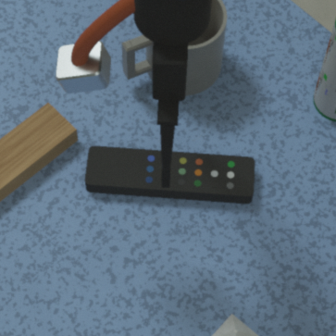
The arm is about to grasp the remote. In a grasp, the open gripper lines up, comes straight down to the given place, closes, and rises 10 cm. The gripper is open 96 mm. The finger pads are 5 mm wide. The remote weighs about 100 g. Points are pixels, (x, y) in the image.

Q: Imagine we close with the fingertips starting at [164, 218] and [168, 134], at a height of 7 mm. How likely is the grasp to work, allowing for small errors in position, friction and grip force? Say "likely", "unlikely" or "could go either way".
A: likely
